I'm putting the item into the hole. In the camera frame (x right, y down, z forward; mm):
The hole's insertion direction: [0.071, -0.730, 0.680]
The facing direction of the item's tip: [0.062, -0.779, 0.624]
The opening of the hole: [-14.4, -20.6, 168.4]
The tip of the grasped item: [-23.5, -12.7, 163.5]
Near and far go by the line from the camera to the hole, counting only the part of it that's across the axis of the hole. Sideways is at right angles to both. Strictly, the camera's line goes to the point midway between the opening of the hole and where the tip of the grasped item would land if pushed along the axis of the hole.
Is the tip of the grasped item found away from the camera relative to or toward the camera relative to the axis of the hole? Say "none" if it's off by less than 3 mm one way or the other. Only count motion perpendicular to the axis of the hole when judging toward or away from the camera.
Away

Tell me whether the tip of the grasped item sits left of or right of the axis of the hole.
Left

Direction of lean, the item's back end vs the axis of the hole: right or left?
Right

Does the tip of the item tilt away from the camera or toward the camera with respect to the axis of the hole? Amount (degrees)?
4° toward
